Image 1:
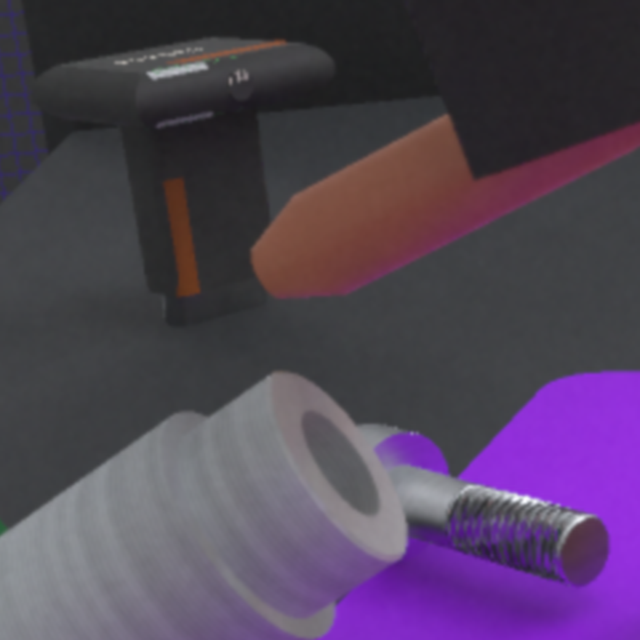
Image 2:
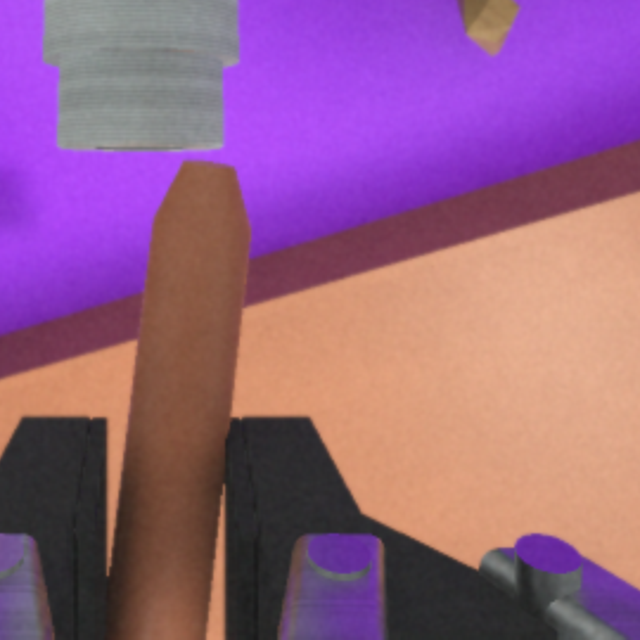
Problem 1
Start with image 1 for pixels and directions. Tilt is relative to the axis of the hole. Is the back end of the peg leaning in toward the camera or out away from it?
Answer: toward

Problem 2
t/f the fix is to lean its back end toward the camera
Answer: false

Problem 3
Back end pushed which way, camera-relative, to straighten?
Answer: Away from the camera.

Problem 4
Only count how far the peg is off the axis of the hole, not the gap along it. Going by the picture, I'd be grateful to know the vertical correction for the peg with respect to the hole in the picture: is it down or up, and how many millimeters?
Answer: Down, 17.7 mm

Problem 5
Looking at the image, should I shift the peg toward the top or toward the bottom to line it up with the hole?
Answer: Shift it toward the bottom of the image.

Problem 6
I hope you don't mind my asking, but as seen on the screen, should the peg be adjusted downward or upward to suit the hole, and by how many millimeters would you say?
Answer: Downward, 17.7 mm

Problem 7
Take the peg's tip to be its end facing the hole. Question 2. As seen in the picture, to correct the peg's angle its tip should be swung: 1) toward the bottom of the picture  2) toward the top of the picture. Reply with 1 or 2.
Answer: 1

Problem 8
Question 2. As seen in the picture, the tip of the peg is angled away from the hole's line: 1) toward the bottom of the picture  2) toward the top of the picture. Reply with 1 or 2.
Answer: 2

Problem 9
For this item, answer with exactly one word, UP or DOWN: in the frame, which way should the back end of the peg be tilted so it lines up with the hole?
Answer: UP

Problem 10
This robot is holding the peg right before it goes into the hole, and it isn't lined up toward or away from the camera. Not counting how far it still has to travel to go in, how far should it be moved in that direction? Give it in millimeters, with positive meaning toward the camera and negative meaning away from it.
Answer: +7.9 mm

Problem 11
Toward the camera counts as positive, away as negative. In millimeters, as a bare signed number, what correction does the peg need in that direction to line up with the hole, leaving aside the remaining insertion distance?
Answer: 7.9

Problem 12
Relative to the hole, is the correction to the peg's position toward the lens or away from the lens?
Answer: Toward the lens
